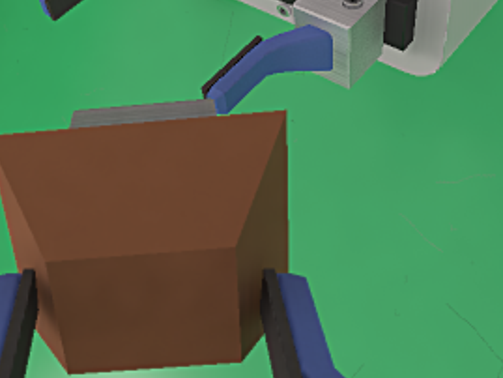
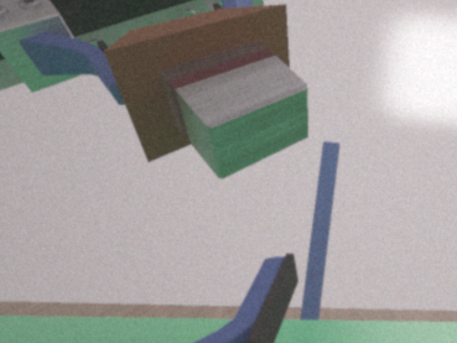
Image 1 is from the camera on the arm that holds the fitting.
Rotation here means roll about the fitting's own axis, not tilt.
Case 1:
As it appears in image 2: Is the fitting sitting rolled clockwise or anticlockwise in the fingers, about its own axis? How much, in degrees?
Clockwise, 5.6°

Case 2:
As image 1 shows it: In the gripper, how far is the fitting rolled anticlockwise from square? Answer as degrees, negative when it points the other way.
5.6

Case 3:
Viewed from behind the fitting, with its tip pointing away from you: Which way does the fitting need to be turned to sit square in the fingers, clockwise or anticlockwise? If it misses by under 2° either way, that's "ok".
Clockwise

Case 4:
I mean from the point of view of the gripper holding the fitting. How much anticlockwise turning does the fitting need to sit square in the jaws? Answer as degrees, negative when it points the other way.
-5.6

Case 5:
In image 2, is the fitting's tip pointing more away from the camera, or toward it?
Toward
